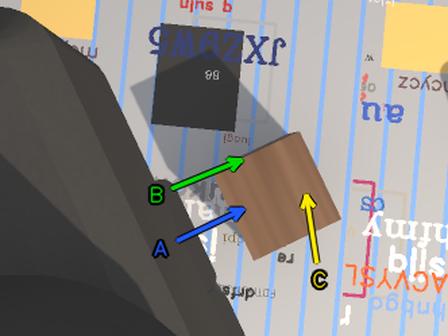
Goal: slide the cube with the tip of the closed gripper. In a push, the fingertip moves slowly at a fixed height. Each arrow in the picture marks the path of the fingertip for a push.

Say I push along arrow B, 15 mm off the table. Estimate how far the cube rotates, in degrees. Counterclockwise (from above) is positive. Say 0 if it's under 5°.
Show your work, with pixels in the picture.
The push goes from [172, 188] to [240, 160].
In the picture, it goes mostly right.
The center of mass is at [272, 192].
The push's line passes above the center of mass.
Pushing right, above the center of mass, turns it clockwise.
Answer: -30
